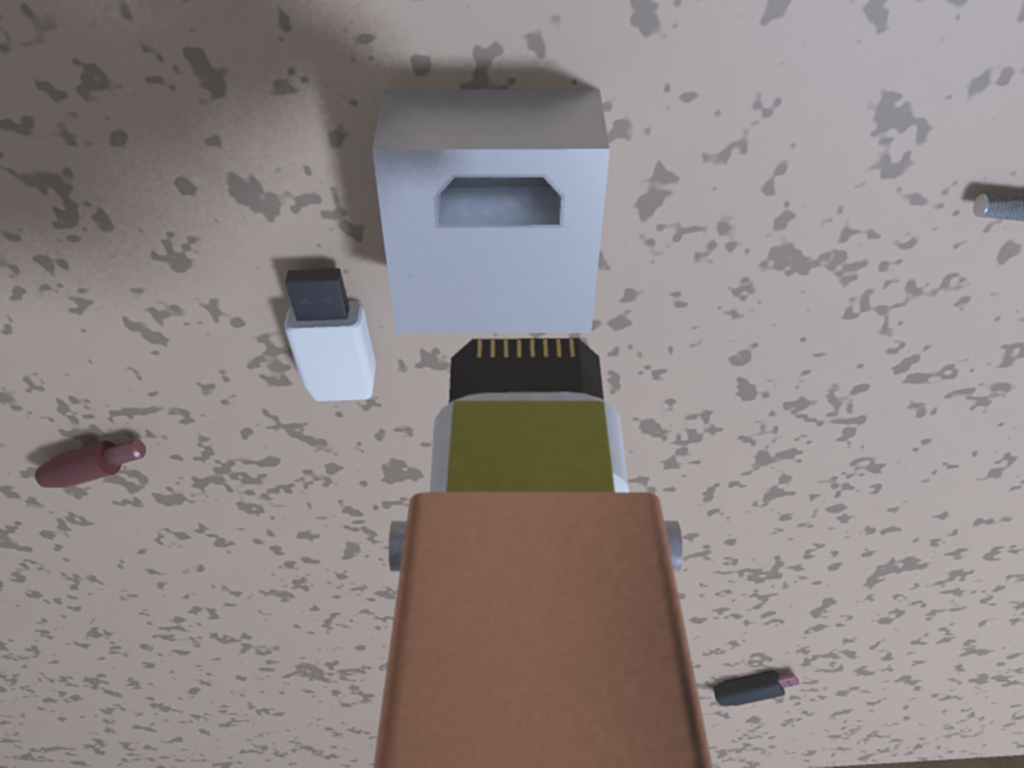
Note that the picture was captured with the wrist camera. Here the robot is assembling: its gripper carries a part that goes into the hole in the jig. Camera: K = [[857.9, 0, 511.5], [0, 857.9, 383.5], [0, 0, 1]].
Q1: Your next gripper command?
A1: Swing the part's tail end 2° nearer to the camera, pivoting on its leading end. Shift the part 3.8 mm to the left. Then push it straight in.

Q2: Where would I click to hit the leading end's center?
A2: (525, 360)

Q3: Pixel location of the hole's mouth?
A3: (499, 201)

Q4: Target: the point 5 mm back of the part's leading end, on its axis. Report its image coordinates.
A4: (525, 385)

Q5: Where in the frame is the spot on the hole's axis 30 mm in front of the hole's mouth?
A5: (499, 310)

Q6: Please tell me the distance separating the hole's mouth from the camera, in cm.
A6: 16.2 cm

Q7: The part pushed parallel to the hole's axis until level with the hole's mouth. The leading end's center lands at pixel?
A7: (520, 200)

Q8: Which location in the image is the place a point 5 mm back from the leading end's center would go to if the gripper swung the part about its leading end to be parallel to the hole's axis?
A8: (525, 384)

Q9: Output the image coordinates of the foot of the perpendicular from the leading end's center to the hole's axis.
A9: (499, 361)
